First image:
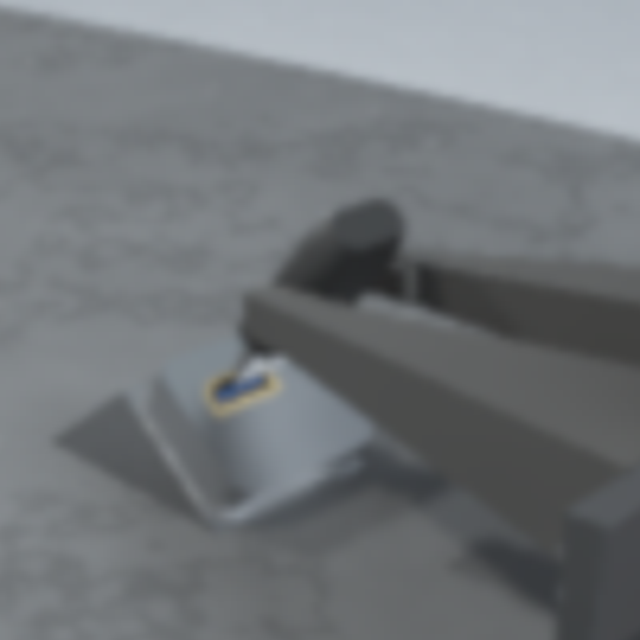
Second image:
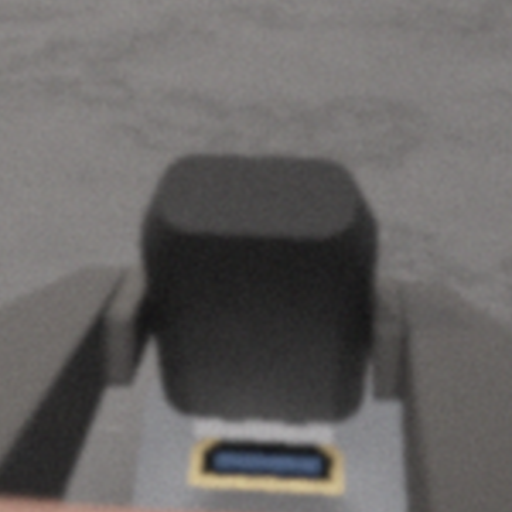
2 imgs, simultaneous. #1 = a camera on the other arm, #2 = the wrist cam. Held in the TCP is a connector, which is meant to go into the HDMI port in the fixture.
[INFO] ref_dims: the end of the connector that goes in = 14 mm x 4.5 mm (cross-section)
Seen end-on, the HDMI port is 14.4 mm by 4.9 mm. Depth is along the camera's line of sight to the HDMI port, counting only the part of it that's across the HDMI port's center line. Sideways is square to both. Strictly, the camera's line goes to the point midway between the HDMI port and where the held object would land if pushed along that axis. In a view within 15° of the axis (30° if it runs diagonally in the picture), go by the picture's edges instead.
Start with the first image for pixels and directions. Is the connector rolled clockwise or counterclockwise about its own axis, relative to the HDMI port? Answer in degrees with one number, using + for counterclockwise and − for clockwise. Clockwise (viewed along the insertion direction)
0.0
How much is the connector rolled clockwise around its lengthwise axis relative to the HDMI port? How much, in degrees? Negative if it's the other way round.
0.0
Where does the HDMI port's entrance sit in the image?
x=240, y=386
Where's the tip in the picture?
x=261, y=359
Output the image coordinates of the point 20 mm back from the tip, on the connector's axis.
x=311, y=295
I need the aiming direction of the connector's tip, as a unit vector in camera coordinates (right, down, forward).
[-0.32, 0.59, 0.74]
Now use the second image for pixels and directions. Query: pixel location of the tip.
x=265, y=421
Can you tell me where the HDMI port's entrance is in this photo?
x=267, y=459
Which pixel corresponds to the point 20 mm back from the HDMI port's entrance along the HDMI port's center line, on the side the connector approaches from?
x=264, y=371
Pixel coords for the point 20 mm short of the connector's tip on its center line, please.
x=262, y=323
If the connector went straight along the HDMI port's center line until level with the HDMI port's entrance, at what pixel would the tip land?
x=266, y=458
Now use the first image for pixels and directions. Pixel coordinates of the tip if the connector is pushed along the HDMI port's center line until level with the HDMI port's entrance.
x=239, y=386
